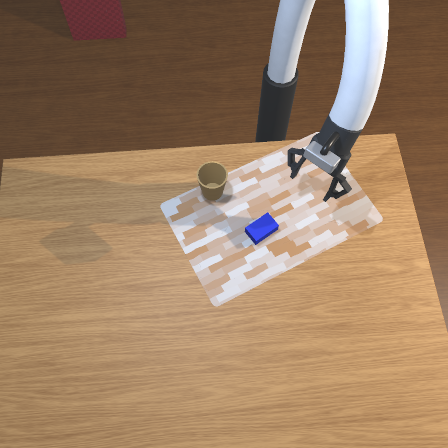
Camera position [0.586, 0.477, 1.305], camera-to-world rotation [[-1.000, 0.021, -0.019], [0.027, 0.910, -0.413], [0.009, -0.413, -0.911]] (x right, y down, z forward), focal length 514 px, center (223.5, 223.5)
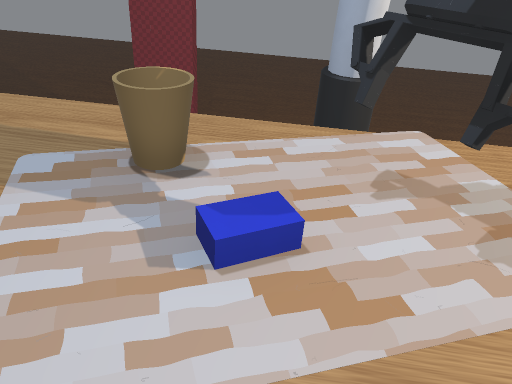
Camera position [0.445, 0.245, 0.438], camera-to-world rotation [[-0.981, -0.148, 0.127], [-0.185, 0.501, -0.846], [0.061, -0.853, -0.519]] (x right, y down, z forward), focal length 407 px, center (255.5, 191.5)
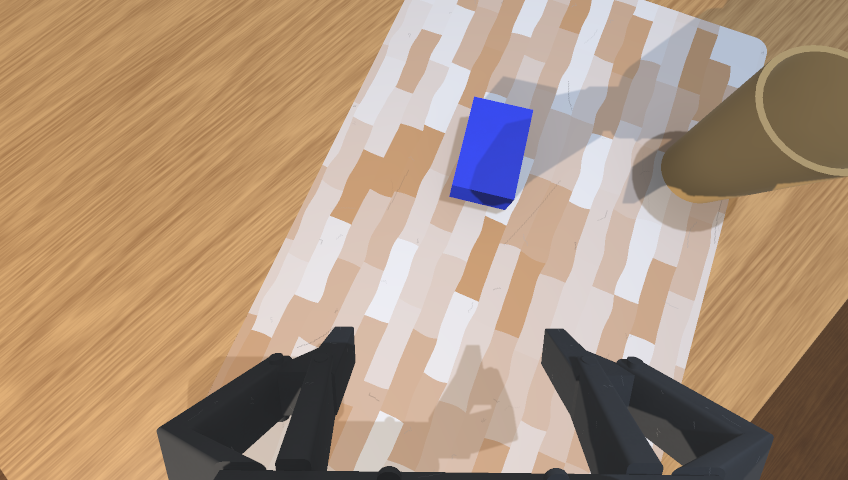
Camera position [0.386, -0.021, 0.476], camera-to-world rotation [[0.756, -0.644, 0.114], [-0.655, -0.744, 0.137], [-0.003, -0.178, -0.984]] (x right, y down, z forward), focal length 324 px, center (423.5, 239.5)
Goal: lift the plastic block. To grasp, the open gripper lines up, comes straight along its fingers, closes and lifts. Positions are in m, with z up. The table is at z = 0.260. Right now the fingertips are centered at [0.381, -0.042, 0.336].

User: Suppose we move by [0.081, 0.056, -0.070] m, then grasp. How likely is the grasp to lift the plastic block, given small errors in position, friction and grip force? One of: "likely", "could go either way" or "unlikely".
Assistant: likely
